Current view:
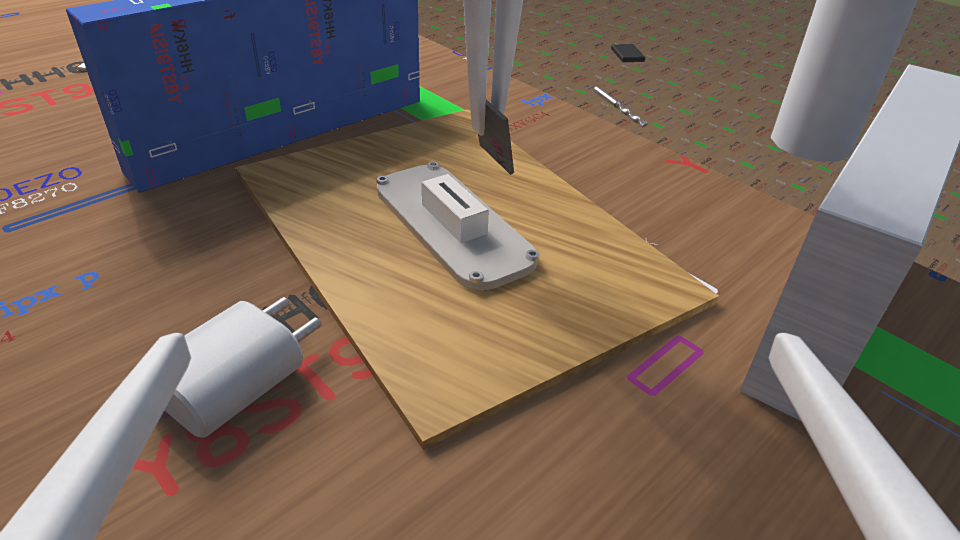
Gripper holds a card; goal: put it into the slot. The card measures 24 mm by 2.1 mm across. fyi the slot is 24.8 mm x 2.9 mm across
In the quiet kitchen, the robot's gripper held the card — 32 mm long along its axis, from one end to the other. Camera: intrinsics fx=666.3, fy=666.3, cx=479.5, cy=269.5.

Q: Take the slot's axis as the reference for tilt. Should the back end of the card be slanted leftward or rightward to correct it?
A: It should be slanted rightward.
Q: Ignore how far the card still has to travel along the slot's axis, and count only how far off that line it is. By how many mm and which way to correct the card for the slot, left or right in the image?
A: 18.9 mm left
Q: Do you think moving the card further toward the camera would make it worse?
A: Yes
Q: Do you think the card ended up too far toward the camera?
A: Yes
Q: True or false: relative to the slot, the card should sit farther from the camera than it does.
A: True
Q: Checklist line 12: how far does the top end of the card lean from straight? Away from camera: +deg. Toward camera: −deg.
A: -16°
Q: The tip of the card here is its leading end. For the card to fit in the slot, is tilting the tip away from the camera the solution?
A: No
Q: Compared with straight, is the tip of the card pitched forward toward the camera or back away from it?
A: The tip is pitched back away from the camera.
